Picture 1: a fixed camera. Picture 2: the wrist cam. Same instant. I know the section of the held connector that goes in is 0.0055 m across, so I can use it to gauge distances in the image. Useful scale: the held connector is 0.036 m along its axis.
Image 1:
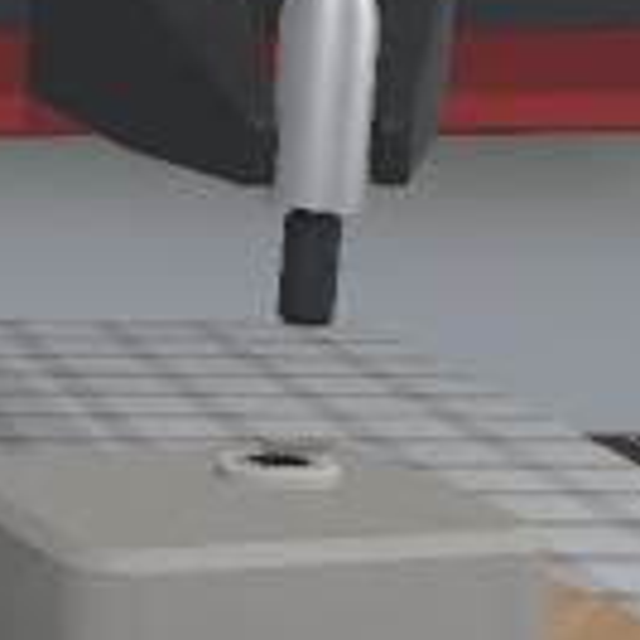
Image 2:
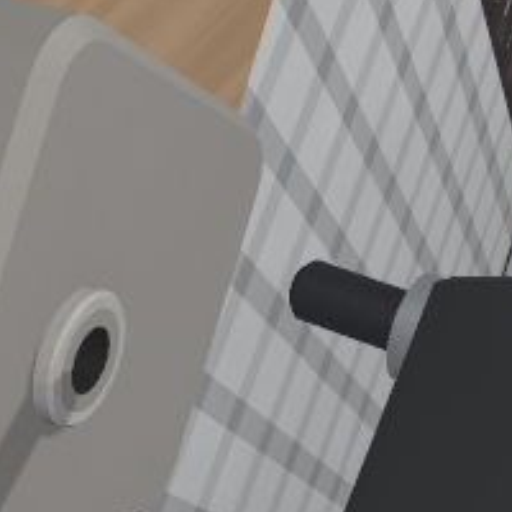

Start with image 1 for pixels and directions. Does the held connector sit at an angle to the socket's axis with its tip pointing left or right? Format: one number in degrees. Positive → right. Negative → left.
-3
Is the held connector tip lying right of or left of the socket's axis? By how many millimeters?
Right, 2.3 mm
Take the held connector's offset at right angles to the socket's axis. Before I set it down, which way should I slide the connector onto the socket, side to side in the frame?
Left
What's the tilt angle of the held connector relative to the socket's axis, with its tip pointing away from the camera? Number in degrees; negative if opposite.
-5
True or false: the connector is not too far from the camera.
True
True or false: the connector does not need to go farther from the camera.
False
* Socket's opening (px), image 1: (278, 460)
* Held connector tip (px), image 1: (304, 325)
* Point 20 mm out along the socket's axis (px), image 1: (282, 259)
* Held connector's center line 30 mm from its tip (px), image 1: (330, 12)
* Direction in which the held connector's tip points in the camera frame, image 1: [-0.10, 0.99, -0.10]
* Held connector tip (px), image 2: (300, 286)
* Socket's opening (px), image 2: (90, 360)
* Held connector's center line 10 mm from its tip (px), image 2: (401, 322)
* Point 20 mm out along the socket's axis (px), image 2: (300, 426)
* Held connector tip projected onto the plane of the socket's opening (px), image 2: (143, 240)
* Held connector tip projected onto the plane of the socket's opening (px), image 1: (300, 485)
